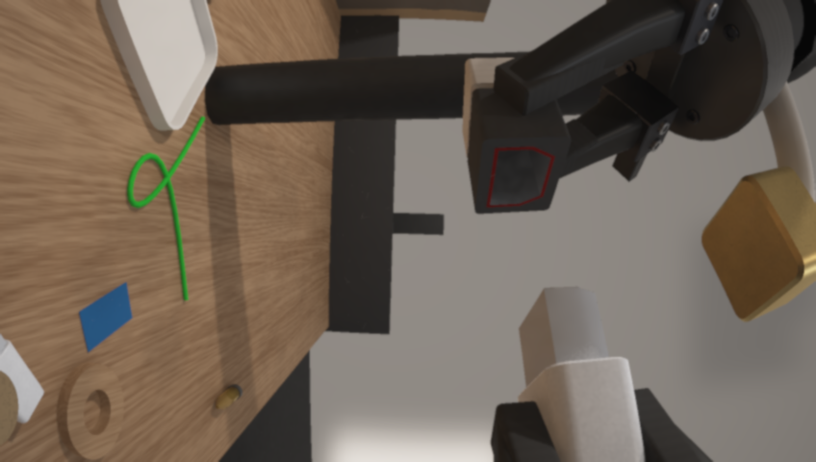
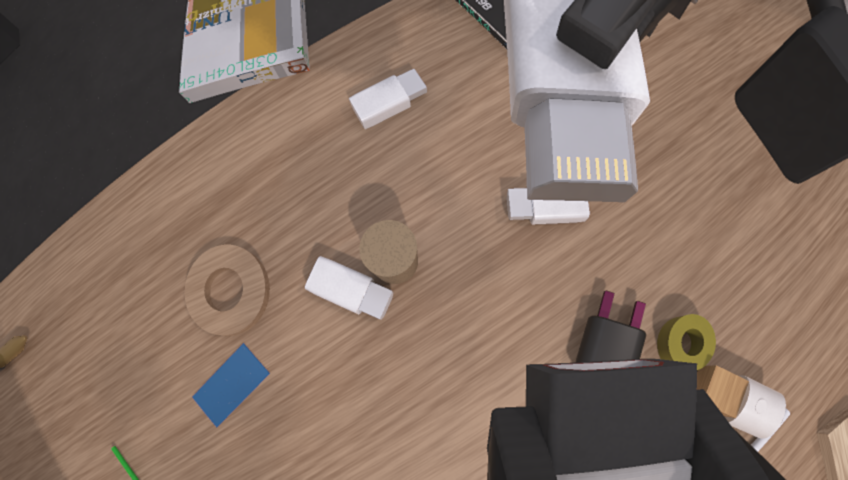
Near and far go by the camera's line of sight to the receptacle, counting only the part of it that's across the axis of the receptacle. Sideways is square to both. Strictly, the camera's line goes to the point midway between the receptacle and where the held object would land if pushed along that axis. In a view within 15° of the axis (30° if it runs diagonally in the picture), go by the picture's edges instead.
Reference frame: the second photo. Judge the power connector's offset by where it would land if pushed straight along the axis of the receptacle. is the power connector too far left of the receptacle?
yes
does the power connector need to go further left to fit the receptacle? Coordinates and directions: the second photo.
no
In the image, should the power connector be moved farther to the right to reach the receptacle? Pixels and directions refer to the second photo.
Yes
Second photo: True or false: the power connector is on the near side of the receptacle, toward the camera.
True
